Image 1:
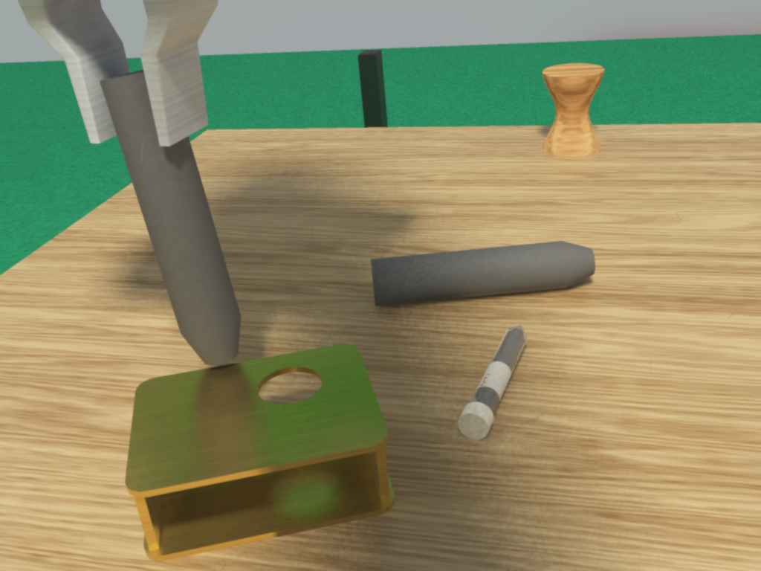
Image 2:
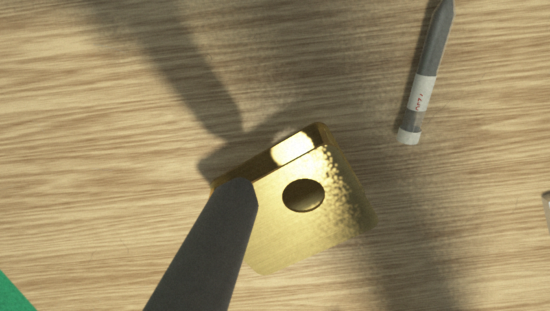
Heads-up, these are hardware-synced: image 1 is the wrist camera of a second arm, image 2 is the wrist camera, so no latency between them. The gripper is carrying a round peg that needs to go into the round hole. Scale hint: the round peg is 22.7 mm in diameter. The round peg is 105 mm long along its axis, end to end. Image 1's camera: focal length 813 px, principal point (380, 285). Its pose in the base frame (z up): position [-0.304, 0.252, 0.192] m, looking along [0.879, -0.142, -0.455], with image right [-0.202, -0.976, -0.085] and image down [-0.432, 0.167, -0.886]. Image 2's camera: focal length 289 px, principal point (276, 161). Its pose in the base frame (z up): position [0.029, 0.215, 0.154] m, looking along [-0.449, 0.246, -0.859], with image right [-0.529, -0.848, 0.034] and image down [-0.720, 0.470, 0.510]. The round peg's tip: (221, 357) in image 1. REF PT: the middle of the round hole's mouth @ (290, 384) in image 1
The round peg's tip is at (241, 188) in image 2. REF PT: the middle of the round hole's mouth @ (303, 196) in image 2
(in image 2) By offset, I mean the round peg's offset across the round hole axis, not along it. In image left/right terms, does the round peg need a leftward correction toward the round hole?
No

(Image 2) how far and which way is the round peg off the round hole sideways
31.9 mm left

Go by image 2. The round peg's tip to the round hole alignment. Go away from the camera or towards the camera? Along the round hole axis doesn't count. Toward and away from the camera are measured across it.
away

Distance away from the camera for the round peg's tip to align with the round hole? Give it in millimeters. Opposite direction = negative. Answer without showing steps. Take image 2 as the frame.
8.3

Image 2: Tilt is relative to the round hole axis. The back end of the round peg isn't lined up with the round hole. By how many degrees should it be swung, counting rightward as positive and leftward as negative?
+9°

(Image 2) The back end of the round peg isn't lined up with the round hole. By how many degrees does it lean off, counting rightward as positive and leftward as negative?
-9°

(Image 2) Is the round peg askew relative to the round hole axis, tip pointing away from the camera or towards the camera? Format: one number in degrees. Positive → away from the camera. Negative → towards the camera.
4

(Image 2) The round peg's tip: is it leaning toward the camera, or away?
away

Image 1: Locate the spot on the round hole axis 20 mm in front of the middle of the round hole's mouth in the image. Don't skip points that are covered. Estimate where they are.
(282, 336)

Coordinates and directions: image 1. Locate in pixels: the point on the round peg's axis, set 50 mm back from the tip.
(182, 231)

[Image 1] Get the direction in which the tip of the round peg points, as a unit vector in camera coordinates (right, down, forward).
[0.21, 0.92, 0.34]

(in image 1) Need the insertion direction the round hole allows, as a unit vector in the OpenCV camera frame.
[0.09, 0.89, 0.46]

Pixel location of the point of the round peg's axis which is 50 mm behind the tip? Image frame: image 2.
(208, 263)

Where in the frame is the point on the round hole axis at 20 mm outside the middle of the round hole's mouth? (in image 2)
(308, 222)

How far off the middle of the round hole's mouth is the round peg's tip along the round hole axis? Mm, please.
2.4 mm

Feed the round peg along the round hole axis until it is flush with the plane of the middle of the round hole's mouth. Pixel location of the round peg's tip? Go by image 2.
(241, 185)

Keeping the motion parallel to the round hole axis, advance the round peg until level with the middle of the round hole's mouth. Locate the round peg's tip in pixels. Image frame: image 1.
(222, 362)

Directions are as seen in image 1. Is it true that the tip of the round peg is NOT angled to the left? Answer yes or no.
yes

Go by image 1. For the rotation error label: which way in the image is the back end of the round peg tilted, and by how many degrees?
Left, 5°
